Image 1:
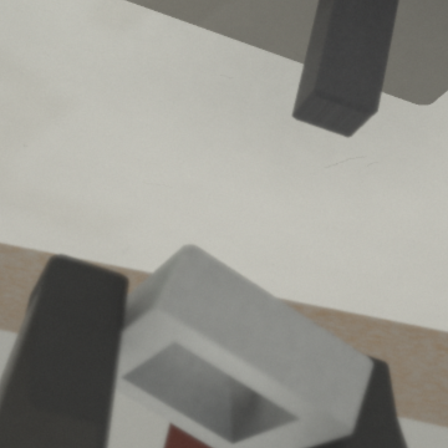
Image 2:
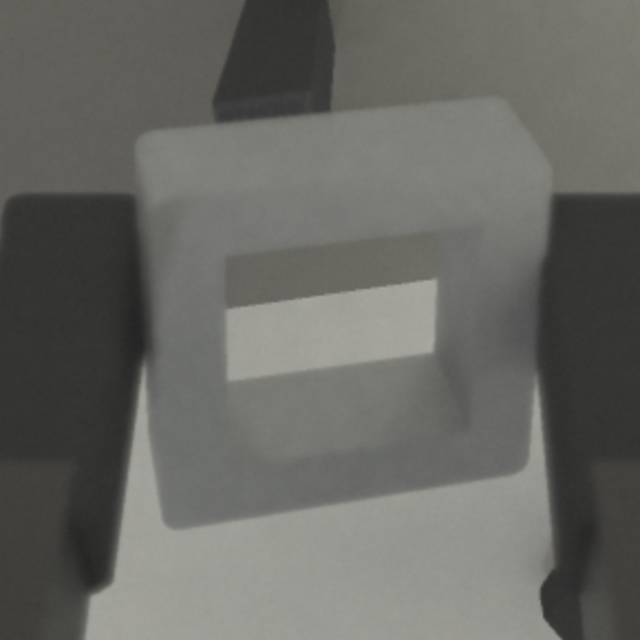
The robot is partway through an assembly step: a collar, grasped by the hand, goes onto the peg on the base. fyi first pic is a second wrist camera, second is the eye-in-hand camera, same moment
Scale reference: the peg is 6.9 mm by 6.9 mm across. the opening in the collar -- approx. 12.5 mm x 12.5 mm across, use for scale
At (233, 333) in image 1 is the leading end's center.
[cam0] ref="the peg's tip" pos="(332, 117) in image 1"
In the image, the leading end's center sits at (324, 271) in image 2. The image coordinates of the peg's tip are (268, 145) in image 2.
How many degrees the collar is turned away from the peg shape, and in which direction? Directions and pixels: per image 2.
9° clockwise
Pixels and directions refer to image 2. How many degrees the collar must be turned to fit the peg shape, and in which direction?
9° counterclockwise
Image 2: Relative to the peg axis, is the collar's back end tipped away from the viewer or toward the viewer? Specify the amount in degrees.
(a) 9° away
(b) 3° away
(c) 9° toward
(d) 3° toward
a
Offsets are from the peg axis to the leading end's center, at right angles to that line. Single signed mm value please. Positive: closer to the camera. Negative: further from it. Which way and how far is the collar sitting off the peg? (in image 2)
2
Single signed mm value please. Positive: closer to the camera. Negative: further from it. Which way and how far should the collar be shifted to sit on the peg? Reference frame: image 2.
-2
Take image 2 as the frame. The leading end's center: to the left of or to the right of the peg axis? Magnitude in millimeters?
right, 4 mm
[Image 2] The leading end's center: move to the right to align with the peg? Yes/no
no
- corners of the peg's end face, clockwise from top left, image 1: (316, 96), (370, 115), (347, 137), (296, 119)
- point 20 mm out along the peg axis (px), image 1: (293, 303)
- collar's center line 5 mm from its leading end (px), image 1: (213, 380)
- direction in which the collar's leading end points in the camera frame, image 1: [0.36, -0.73, 0.58]
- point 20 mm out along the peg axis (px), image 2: (245, 266)
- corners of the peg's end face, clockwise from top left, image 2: (218, 111), (303, 99), (317, 179), (233, 191)
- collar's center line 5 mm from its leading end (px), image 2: (346, 328)
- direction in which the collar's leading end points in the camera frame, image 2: [-0.25, -0.39, 0.89]
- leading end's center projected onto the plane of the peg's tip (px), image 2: (334, 124)
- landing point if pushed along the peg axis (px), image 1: (287, 106)
